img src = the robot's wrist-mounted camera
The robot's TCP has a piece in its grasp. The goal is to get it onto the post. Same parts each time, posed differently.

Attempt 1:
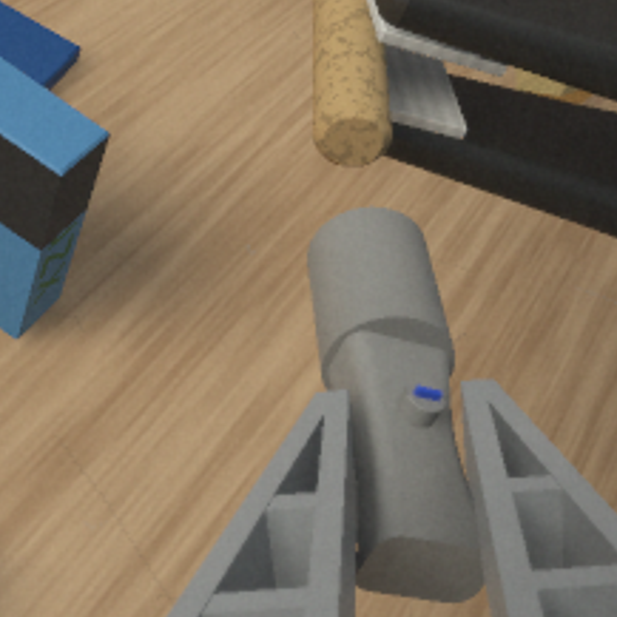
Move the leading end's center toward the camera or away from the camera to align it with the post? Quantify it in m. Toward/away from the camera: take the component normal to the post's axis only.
toward, 0.007 m

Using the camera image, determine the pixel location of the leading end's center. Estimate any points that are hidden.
(366, 254)

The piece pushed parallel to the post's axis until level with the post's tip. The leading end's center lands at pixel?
(363, 187)

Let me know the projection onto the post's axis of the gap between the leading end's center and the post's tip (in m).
0.012 m

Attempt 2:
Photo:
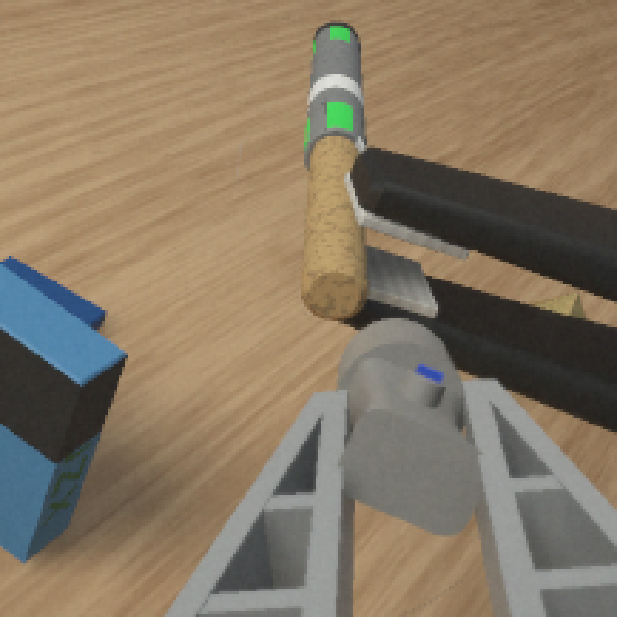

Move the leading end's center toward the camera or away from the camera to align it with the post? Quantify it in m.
0.000 m

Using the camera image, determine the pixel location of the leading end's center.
(395, 374)

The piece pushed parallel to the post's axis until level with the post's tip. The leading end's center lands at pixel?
(388, 295)

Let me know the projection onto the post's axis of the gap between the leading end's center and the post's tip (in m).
0.021 m

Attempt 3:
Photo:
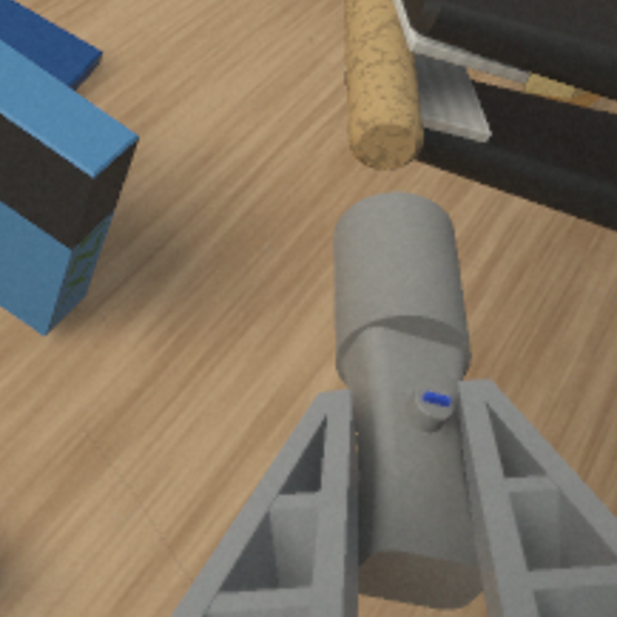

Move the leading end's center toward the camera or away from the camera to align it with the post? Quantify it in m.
0.000 m

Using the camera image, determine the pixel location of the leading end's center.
(393, 236)

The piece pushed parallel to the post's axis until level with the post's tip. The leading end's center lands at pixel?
(386, 146)

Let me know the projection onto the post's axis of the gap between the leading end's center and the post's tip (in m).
0.017 m

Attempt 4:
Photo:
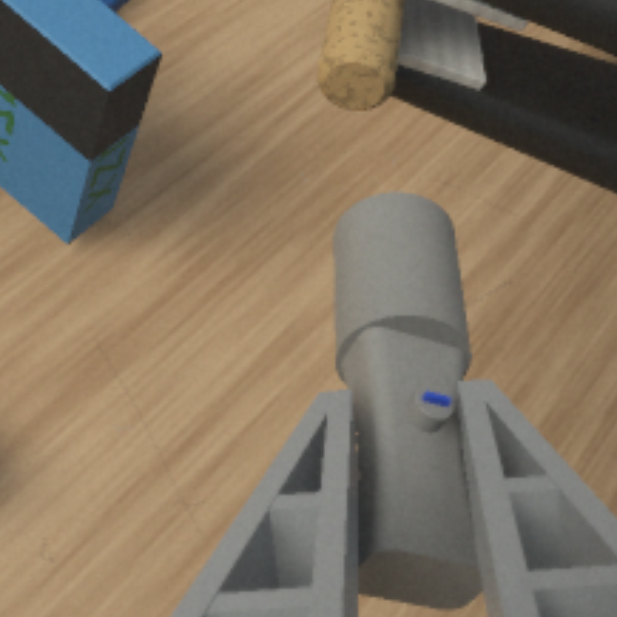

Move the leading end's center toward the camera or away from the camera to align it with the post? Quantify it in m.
toward, 0.006 m

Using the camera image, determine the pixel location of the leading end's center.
(393, 236)

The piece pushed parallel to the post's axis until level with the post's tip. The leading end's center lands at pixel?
(405, 132)

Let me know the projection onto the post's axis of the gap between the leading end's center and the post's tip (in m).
0.018 m

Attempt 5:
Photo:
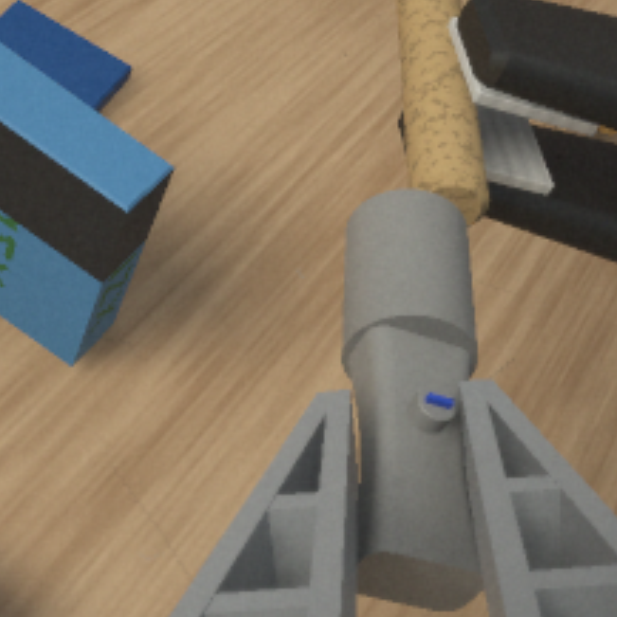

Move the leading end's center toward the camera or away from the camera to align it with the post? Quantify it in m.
away, 0.001 m

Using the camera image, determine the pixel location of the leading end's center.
(406, 233)

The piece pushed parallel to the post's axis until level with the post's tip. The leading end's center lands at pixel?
(404, 207)

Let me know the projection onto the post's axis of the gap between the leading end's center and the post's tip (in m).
0.004 m

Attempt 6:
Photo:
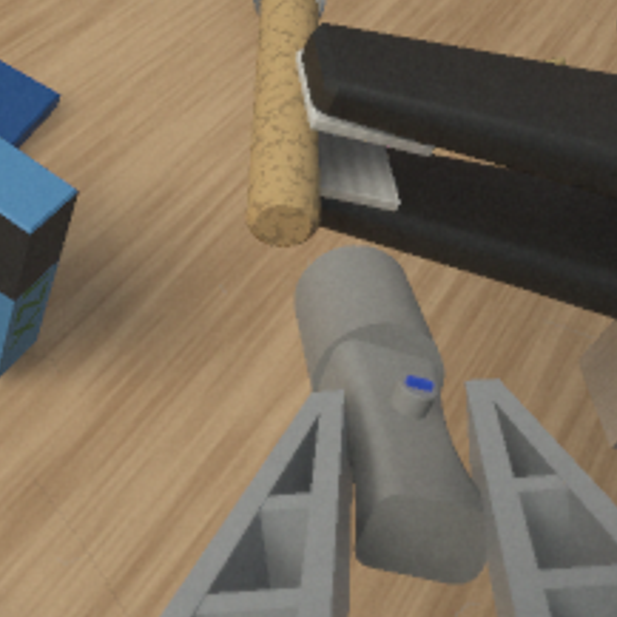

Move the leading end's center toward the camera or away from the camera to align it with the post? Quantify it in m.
away, 0.001 m

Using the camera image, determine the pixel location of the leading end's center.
(352, 297)

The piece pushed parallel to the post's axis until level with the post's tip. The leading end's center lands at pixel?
(349, 219)

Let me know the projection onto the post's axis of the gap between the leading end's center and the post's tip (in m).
0.014 m

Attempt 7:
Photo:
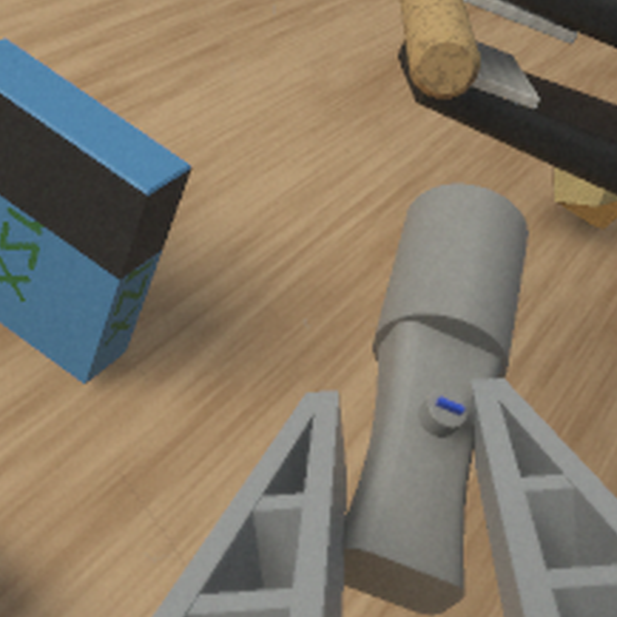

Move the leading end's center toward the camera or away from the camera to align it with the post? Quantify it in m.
toward, 0.007 m

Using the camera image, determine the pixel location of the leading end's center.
(466, 227)

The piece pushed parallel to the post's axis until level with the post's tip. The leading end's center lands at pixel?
(446, 120)

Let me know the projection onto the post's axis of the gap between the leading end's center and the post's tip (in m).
0.028 m
